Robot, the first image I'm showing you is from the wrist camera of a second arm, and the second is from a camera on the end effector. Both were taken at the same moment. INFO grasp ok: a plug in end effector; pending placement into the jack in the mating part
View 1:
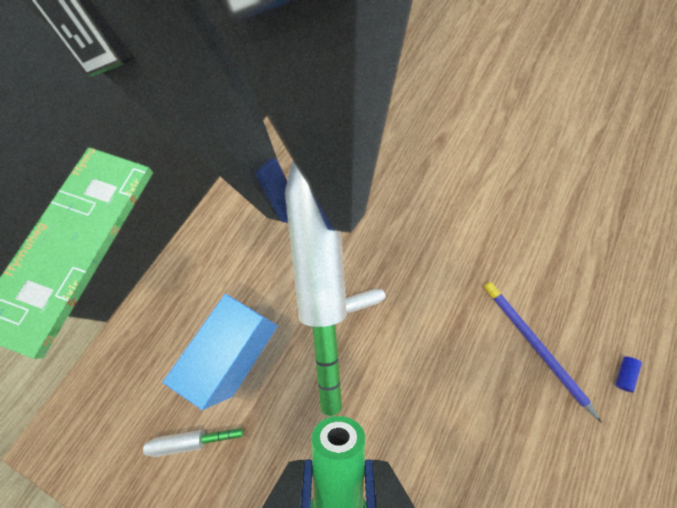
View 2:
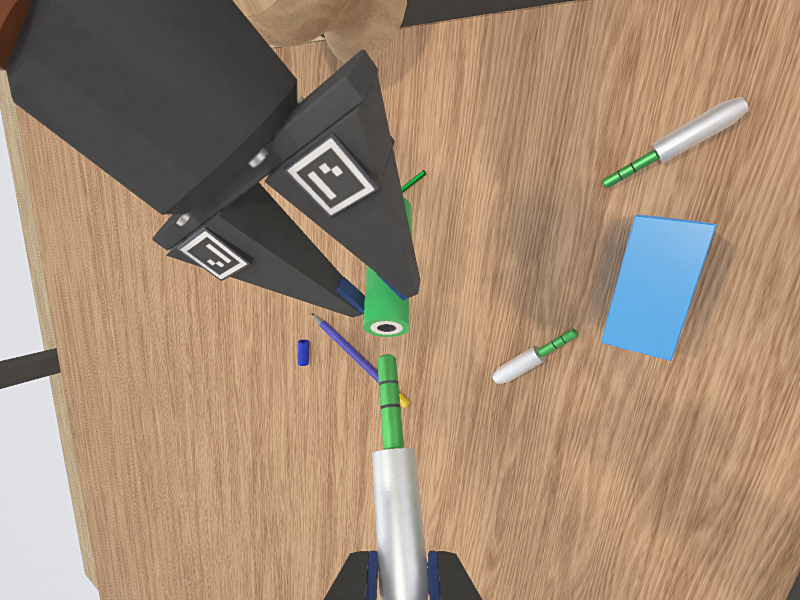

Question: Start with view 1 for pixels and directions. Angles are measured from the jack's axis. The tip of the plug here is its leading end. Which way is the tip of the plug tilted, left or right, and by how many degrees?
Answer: Right, 4 degrees
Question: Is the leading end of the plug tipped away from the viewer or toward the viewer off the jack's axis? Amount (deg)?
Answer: 3° toward
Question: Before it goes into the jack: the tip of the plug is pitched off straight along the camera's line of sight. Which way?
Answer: Toward the lens
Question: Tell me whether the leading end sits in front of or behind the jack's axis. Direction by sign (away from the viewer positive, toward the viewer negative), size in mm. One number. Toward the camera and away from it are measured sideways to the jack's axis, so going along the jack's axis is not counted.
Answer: -2
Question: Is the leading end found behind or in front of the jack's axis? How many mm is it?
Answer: 2 mm in front
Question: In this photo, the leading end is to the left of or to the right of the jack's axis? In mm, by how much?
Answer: 2 mm left
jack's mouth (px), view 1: (338, 436)
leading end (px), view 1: (331, 410)
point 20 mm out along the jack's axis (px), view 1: (338, 381)
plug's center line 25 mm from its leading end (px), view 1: (324, 332)
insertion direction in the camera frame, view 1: [0.00, 0.96, 0.29]
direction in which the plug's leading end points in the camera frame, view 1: [0.07, 0.97, 0.24]
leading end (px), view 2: (386, 356)
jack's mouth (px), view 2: (386, 328)
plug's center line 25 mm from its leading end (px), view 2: (392, 434)
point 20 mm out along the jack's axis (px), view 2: (385, 383)
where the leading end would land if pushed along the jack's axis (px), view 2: (387, 324)
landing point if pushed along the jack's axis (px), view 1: (331, 442)
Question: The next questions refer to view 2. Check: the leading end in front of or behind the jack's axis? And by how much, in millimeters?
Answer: 3 mm in front
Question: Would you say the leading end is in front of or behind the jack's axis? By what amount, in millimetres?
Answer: 3 mm in front
